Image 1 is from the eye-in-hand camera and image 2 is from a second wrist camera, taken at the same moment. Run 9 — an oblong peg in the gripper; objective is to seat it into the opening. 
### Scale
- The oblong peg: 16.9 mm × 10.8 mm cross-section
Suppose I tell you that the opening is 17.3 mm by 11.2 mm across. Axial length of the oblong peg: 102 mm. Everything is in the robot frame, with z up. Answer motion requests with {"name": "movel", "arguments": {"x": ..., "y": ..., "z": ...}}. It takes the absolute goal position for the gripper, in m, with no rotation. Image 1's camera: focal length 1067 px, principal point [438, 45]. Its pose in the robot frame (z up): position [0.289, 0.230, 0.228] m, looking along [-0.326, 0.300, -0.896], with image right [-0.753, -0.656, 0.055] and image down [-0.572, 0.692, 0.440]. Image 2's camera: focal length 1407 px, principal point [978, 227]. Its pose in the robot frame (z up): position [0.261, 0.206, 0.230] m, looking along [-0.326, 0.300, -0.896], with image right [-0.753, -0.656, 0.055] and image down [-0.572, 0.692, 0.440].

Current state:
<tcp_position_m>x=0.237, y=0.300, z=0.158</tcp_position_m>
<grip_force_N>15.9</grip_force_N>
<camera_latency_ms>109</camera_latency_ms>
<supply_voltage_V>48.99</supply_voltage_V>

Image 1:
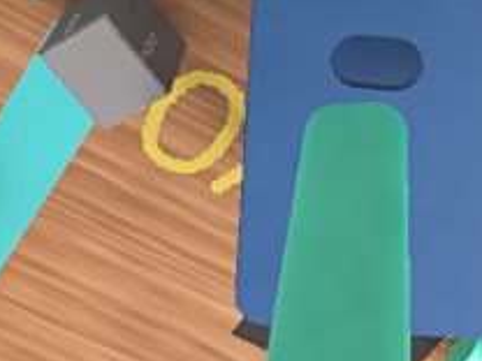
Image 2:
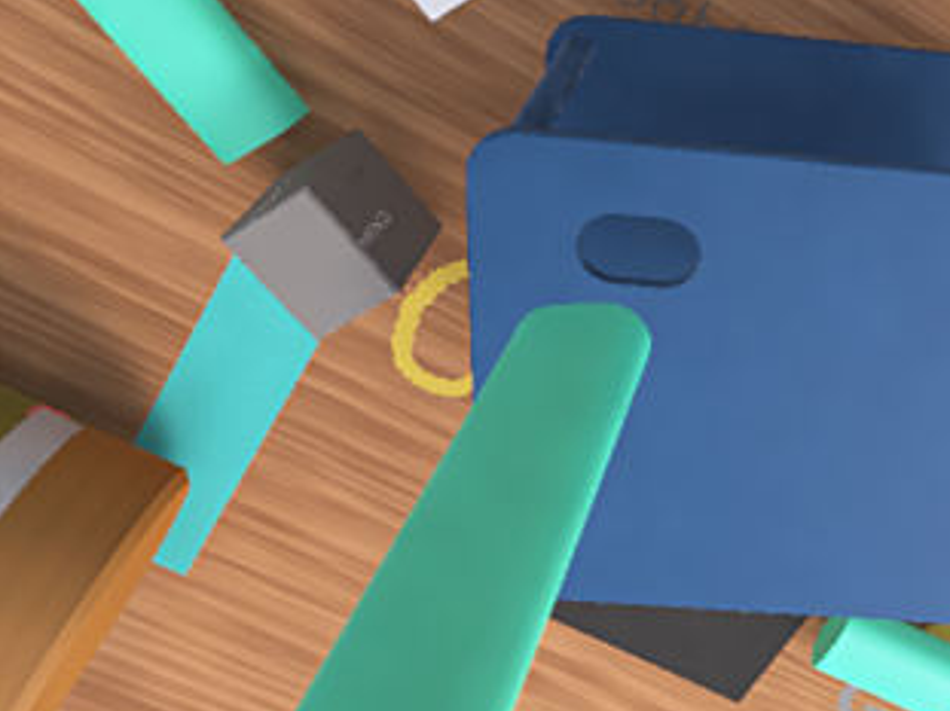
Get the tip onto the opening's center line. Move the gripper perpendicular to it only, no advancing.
{"name": "movel", "arguments": {"x": 0.235, "y": 0.296, "z": 0.158}}
